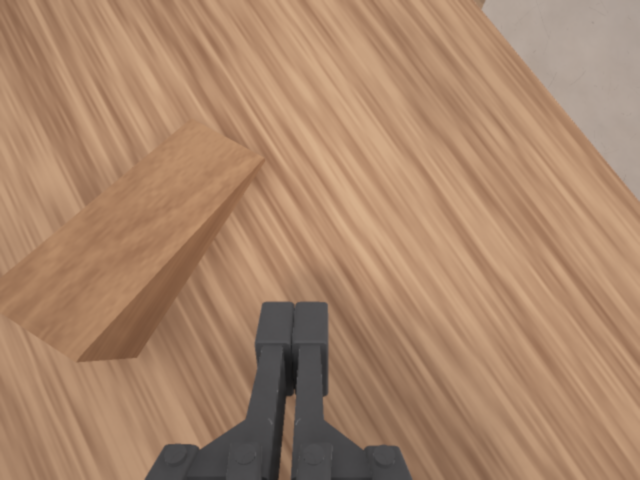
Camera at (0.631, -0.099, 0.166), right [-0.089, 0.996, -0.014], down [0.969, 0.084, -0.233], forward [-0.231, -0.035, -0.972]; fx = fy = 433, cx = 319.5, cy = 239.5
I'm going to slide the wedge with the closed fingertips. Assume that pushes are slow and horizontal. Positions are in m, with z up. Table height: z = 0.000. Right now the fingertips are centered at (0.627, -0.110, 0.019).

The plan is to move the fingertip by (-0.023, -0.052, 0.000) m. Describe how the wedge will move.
It slides, and turns counterclockwise by about 15° (seen from above).
